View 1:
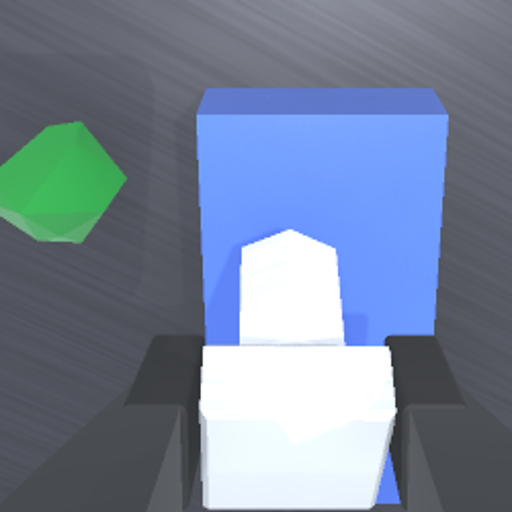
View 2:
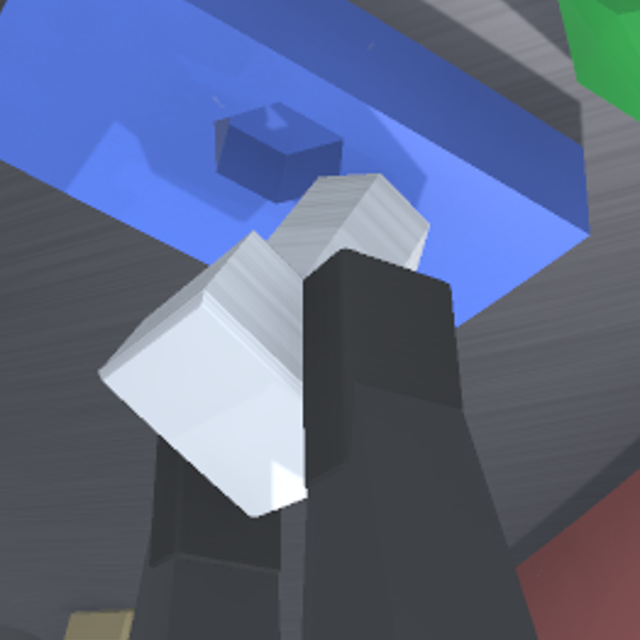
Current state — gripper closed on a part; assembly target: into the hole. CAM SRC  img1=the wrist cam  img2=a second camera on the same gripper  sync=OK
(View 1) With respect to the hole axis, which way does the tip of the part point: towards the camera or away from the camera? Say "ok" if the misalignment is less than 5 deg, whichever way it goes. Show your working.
Tip at [287, 266]
30 mm back along its center line: [292, 415]
If it were straight, that would be at [285, 362]
The difference has a component of 60.2 px away from the camera
At about 5.67 px/mm, that's 60.2 / 5.67 = 10.6 mm
Its rear end leans asin(10.6 / 30) = 21° that way, so its tip points towards the camera
Final answer: towards

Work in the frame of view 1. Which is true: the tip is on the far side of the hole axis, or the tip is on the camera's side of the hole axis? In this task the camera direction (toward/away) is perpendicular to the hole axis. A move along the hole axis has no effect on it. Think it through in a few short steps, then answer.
View 1: tip at [287, 266], hole at [286, 330]
View 2: tip at [367, 226], hole at [277, 155]
Let g be the gap along the axis, d the offset away from view 1's camera, and s the offset to the right in view 1
s ≈ 0.0 mm
In view 1 it looks -11.2 mm out along the axis: 0.53 g + 0.85 d = -11.2
In view 2 it looks 6.8 mm out along the axis: 0.73 g - 0.28 d + 0.63 s = 6.8
Solving: g = 3.4 mm, d = -15.3 mm
Final answer: camera's side

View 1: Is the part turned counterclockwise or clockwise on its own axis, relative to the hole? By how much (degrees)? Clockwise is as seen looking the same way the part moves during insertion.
3 deg clockwise

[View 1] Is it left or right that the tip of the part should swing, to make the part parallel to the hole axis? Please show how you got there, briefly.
Tip at [287, 266]
30 mm back along its center line: [292, 415]
If it were straight, that would be at [285, 362]
The difference has a component of 7.8 px right
At about 6.73 px/mm, that's 7.8 / 6.73 = 1.2 mm
Its rear end leans asin(1.2 / 30) = 2° that way, so its tip points left
Final answer: right

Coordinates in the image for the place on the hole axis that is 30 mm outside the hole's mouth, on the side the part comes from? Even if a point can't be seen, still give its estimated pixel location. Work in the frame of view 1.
[284, 433]

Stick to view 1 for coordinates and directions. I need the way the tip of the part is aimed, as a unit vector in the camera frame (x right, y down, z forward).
[-0.03, -0.66, 0.75]

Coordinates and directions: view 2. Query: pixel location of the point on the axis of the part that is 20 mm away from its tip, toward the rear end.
[302, 318]

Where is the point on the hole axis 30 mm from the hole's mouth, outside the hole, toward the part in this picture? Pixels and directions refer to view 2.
[237, 341]

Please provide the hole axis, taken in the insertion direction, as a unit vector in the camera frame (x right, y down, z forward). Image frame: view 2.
[0.15, -0.70, 0.70]

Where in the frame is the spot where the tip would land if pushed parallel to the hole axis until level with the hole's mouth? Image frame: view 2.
[370, 207]

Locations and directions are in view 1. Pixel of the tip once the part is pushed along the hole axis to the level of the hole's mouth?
[287, 257]
